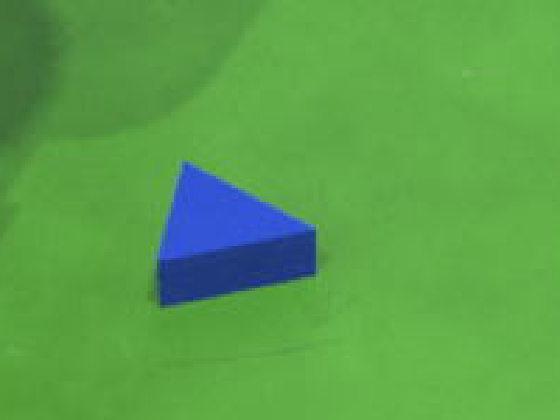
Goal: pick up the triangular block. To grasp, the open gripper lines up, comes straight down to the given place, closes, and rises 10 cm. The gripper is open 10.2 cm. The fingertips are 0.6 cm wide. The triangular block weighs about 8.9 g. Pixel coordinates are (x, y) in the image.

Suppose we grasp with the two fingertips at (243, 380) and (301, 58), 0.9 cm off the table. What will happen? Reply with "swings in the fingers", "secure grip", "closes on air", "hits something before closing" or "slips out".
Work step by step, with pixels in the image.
Way in: clear.
The fingers overlap it by 0.9 cm from their tips.
Width at the pads: 1.1 cm
Once gripped, the pads press on it about 25° from head-on.
Weight: about 8.9 g
Center of mass: (219, 240), 1.2 cm horizontally from the middle of where it's gripped
The pads can hold that.
Answer: secure grip
